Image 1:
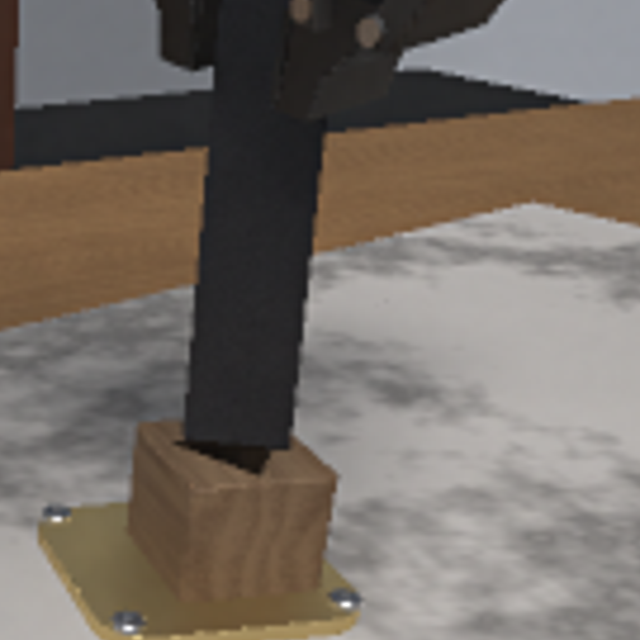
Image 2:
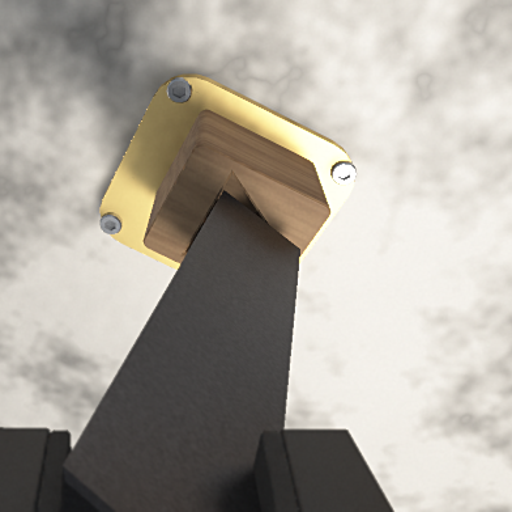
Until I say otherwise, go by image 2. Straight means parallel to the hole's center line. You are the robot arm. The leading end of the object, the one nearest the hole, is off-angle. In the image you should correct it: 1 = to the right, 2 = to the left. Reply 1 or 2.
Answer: 2
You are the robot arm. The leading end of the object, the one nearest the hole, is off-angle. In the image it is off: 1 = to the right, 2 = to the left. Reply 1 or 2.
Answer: 1
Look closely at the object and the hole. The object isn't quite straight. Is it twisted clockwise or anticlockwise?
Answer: anticlockwise
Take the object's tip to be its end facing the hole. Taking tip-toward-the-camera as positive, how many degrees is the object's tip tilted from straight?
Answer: -10 degrees
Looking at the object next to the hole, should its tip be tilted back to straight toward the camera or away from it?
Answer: Its tip should be tilted back toward the camera.
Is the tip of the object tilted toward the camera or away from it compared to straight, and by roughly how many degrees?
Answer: Away from the camera, 10°
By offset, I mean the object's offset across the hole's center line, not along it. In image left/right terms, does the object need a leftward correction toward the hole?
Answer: Yes
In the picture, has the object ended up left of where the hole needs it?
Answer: No
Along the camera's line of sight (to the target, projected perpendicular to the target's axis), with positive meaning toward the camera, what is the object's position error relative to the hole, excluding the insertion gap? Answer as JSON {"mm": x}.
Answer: {"mm": -1.1}
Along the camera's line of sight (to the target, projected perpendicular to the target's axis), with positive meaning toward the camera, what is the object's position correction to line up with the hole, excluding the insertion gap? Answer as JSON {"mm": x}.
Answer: {"mm": 1.1}
